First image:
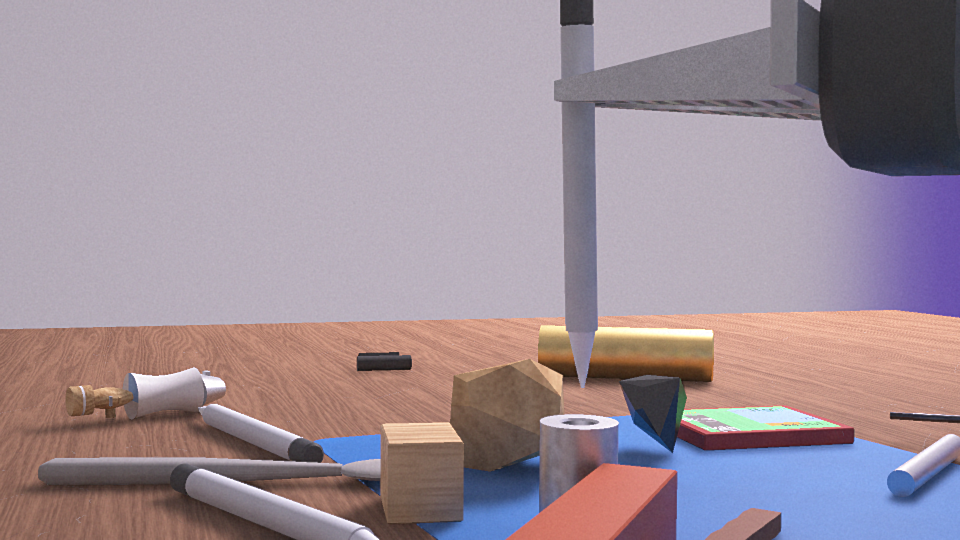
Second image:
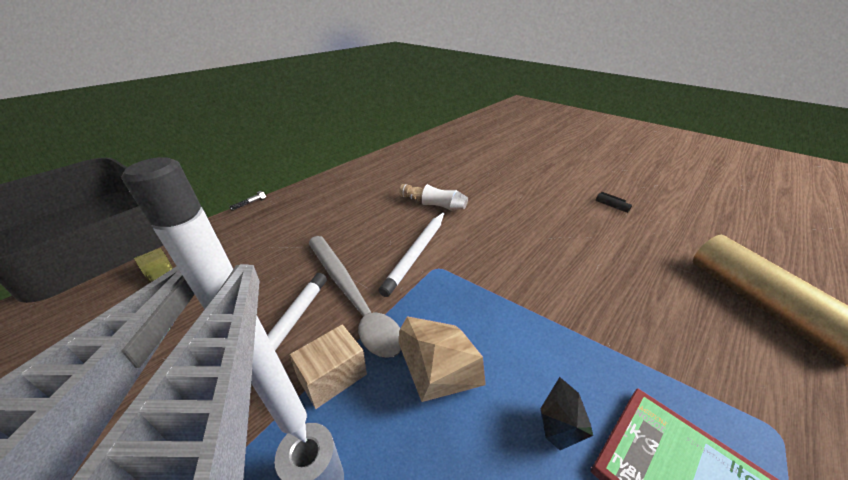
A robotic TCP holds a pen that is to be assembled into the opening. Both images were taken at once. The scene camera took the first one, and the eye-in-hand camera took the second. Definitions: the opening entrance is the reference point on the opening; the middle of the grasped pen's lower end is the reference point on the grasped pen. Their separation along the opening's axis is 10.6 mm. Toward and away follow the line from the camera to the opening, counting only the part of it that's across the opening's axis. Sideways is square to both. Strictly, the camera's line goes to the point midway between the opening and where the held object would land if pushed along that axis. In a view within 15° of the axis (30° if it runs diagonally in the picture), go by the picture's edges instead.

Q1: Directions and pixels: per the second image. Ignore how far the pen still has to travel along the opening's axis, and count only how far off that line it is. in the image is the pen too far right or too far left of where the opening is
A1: too far right
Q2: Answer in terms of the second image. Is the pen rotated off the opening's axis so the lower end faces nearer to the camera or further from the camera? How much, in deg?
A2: Nearer, 2°
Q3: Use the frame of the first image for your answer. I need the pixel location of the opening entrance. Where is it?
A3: x=579, y=421
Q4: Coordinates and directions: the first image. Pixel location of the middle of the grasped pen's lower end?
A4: x=582, y=387
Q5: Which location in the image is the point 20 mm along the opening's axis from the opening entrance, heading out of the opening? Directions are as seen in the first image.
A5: x=579, y=359
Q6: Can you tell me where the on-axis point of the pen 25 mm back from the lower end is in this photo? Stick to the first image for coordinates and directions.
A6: x=581, y=310
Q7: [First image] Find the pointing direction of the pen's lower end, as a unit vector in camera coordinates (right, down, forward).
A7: [0.02, 1.00, 0.09]
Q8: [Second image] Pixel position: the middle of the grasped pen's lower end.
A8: x=305, y=441
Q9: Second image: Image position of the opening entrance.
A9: x=304, y=451
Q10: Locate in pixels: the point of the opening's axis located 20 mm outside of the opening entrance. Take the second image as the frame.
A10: x=294, y=430
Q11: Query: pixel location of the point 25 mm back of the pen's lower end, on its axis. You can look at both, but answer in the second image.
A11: x=288, y=411
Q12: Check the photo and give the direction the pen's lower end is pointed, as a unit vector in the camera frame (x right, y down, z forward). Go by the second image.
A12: [0.05, 0.80, 0.59]
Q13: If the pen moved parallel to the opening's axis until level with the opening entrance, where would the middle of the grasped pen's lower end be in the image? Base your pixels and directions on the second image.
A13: x=309, y=451
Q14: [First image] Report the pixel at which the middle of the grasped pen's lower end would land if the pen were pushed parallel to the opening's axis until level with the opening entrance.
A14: x=582, y=420
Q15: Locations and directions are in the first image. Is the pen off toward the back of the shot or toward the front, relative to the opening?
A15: Toward the back
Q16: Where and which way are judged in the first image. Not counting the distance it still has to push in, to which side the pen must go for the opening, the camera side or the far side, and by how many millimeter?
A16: To the camera side, 2.1 mm.
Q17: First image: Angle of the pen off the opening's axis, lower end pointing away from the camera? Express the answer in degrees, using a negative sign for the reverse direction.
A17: 3
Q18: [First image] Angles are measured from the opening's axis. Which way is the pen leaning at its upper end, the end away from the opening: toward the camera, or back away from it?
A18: Toward the camera
